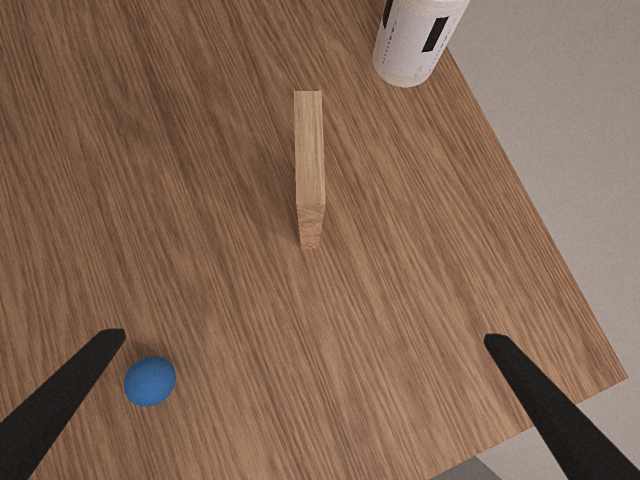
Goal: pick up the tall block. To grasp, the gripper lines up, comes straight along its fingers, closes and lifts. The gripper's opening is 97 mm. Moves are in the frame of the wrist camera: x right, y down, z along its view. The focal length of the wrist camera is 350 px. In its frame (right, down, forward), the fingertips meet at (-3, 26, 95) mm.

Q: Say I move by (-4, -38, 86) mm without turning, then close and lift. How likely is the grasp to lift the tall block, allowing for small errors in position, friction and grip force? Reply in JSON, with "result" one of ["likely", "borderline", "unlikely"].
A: {"result": "borderline"}
